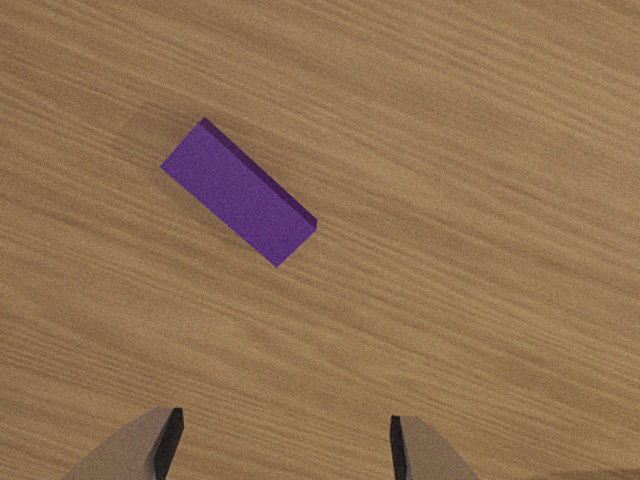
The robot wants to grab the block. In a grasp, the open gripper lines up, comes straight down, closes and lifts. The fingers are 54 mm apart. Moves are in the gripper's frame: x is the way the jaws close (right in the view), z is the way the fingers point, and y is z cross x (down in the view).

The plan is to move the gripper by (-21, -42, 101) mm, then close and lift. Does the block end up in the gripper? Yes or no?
No

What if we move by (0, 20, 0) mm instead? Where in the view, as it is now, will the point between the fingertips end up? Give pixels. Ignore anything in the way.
(286, 478)

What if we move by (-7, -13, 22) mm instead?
(269, 333)

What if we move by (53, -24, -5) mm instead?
(511, 361)

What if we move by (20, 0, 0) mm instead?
(361, 423)
